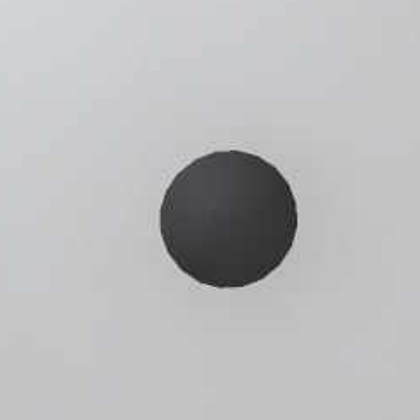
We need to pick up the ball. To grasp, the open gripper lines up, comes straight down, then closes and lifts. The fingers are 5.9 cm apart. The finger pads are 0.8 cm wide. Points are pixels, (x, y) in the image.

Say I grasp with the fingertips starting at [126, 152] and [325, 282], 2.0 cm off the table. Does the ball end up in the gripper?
Yes.
